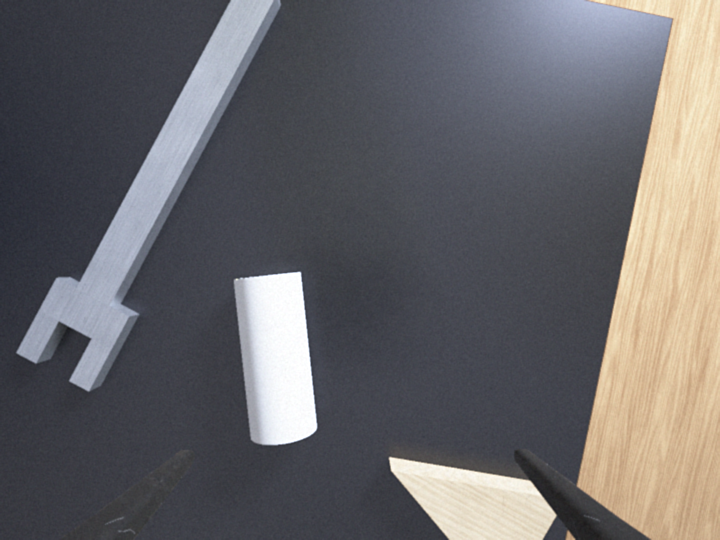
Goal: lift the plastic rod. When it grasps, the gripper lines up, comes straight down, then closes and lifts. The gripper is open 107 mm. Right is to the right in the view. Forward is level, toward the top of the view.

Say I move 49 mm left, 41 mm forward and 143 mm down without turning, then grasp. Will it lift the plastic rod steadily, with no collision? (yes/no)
yes

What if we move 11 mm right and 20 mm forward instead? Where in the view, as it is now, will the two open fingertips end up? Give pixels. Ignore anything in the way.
(227, 395) and (547, 394)

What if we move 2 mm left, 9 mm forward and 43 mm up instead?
(123, 493) and (569, 491)
